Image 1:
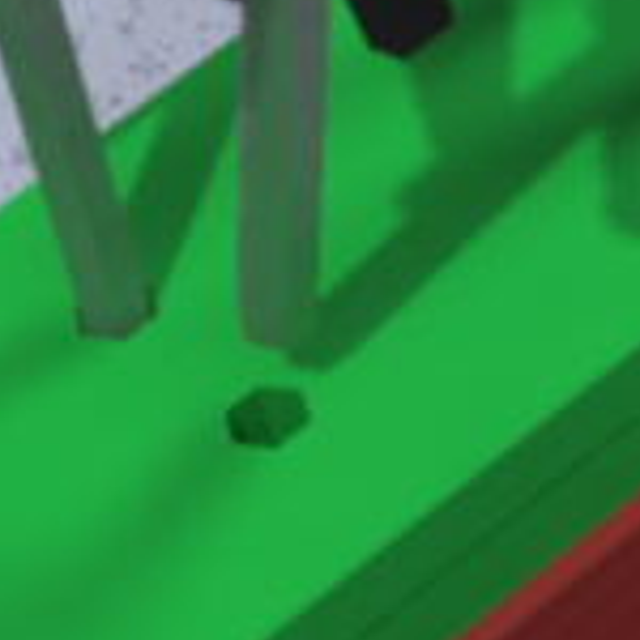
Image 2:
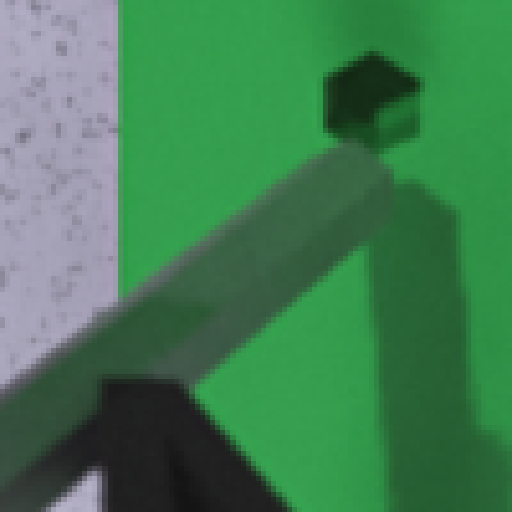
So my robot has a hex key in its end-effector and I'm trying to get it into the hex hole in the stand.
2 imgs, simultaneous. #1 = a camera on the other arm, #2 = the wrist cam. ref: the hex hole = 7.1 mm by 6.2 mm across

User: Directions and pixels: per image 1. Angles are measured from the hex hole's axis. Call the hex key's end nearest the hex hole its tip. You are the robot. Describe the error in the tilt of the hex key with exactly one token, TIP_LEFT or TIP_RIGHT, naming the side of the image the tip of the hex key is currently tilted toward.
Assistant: TIP_LEFT

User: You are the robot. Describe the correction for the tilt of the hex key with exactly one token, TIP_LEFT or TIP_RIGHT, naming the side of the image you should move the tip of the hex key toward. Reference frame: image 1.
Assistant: TIP_RIGHT

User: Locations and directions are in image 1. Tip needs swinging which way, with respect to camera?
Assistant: Toward the camera.

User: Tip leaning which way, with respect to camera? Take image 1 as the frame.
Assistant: Away from the camera.

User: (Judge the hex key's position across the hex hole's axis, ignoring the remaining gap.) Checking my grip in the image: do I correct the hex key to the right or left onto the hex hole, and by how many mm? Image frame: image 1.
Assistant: Left, 2 mm

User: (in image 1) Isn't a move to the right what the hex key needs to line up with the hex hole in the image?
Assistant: No

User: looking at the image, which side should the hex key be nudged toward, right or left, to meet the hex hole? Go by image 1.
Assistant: left

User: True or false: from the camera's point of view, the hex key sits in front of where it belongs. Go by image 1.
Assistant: False

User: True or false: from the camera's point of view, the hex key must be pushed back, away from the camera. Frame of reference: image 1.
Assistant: False

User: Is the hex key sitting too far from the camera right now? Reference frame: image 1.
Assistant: Yes
